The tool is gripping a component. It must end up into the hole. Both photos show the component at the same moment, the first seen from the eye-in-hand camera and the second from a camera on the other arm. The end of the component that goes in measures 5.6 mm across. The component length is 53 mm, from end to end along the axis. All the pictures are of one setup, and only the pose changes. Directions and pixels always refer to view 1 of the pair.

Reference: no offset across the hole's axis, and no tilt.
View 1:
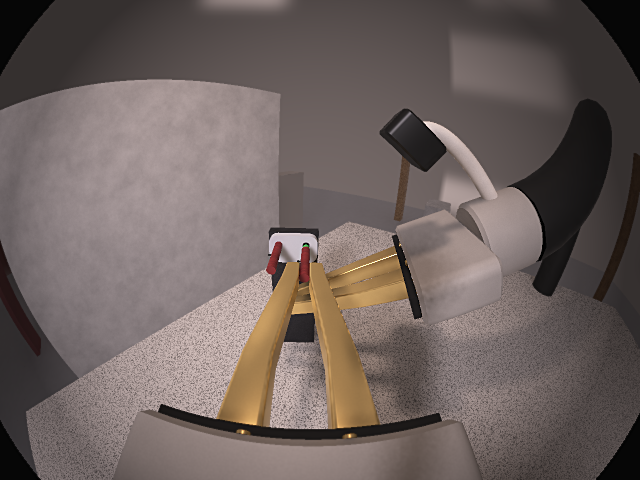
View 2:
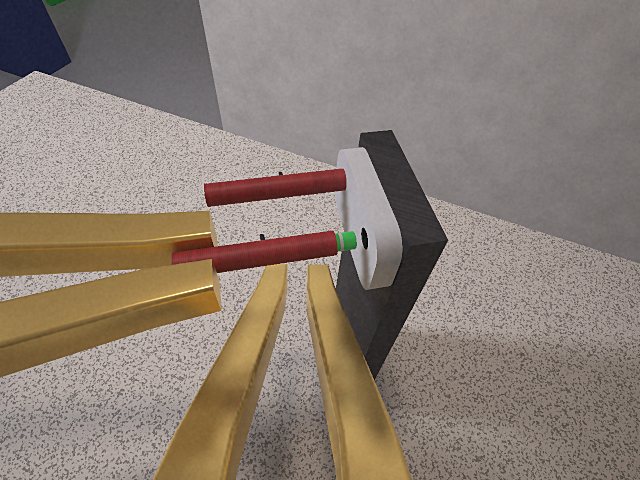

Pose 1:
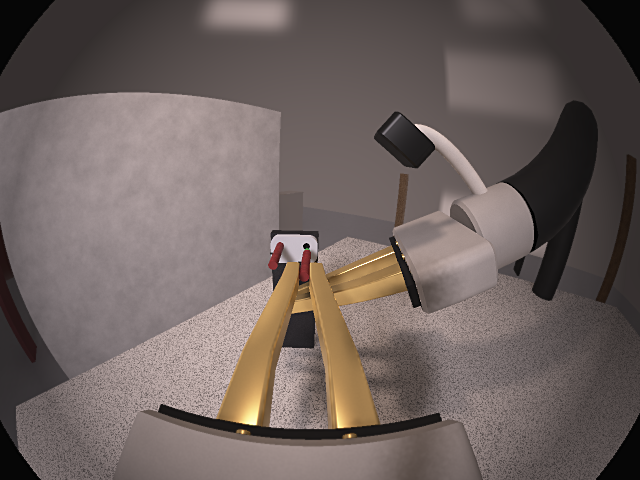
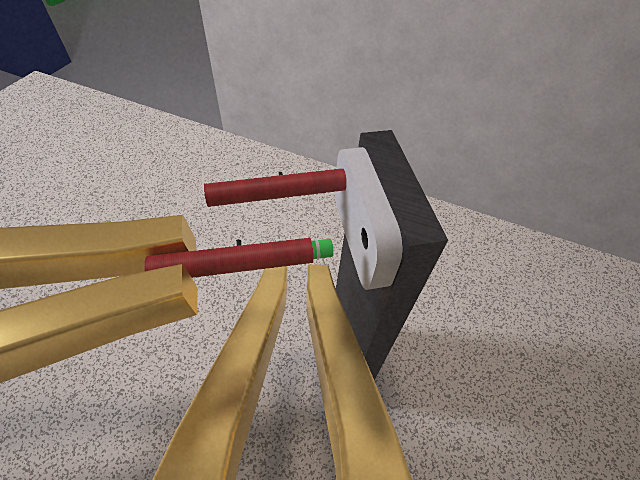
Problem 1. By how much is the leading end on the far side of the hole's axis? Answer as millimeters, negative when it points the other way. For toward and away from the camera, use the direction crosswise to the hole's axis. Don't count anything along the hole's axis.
0.8

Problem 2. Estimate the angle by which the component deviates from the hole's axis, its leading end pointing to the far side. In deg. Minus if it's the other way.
0

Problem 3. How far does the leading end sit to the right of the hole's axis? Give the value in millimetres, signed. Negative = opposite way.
1.1

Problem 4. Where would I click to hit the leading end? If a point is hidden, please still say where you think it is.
(307, 251)

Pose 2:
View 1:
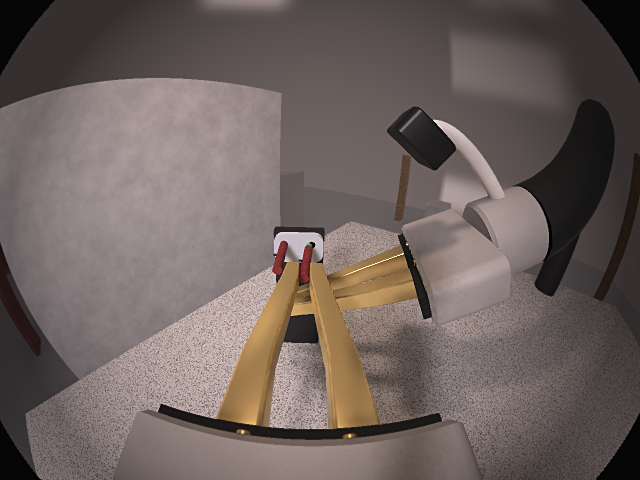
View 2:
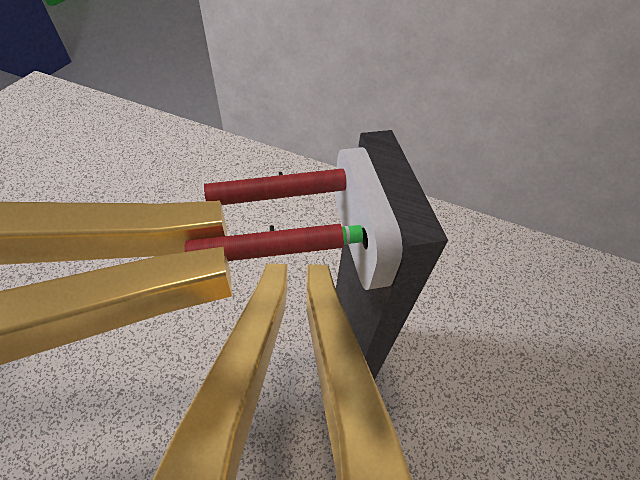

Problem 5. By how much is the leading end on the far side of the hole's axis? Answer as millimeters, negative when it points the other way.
0.4

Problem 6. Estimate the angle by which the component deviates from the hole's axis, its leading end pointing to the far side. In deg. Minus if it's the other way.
-2

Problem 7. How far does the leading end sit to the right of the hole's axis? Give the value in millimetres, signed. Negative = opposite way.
-2.4

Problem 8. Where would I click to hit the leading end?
(309, 245)

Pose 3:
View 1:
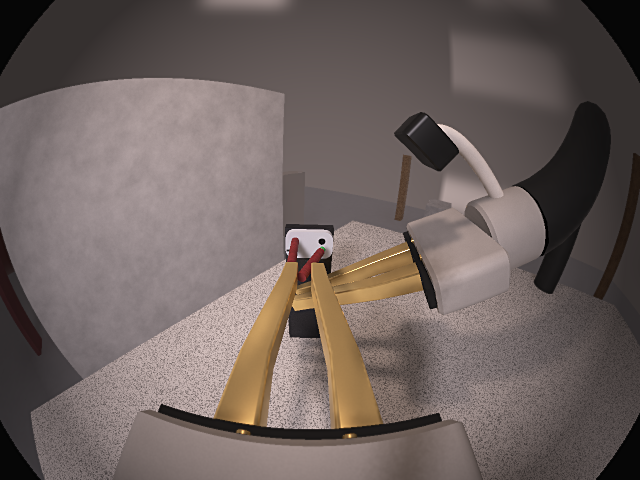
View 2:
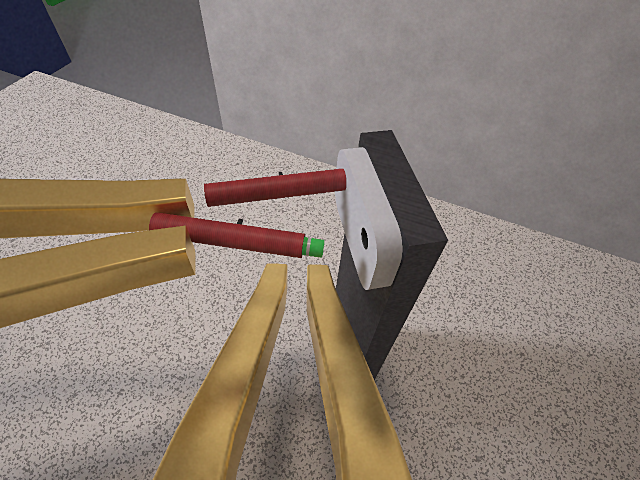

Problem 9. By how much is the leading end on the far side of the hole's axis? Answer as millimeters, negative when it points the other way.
2.1

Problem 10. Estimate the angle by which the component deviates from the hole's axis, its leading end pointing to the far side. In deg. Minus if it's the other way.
3

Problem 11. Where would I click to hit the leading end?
(322, 249)

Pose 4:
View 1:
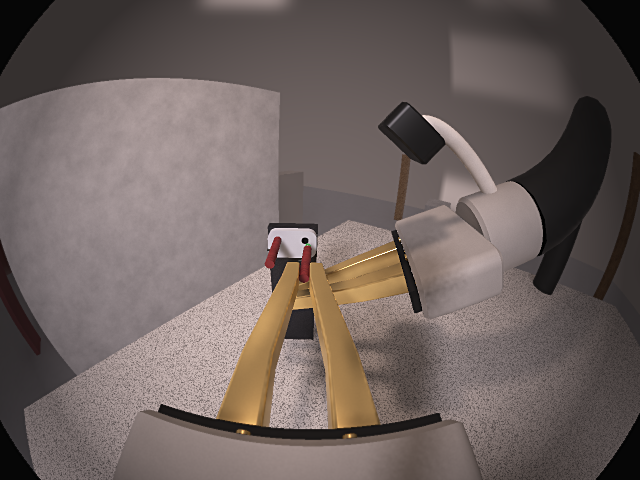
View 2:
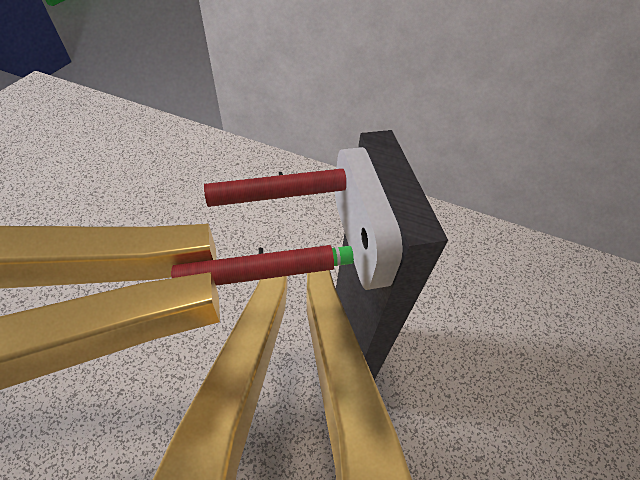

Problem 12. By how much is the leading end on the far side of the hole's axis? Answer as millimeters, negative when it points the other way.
3.2

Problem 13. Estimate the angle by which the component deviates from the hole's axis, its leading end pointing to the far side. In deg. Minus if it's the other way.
-2

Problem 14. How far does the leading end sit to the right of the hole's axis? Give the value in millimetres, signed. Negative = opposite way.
3.1

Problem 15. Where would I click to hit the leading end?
(308, 245)
